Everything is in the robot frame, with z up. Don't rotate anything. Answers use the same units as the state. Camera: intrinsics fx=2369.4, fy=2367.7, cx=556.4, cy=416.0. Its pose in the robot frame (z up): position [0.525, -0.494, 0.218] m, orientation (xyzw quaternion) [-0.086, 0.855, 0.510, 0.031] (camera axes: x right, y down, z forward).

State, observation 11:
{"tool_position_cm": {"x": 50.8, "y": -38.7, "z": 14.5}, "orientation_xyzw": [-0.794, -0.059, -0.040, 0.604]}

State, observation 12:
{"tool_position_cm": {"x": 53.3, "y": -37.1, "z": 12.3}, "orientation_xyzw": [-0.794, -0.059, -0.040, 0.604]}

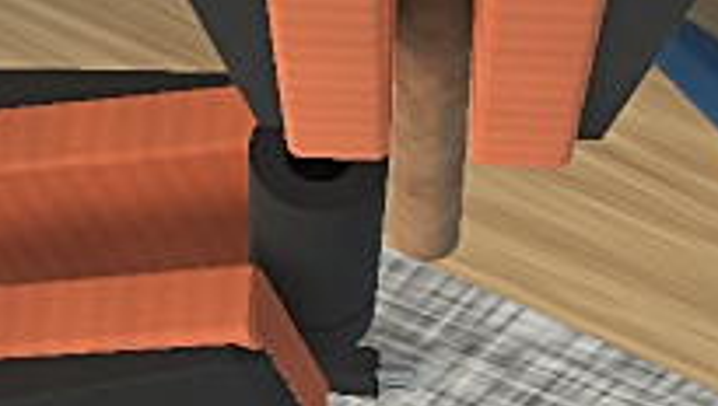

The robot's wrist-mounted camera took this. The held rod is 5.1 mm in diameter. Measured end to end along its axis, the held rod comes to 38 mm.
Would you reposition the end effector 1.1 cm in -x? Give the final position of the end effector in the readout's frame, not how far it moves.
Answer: {"x": 52.2, "y": -37.1, "z": 12.3}
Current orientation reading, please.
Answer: [-0.794, -0.059, -0.040, 0.604]
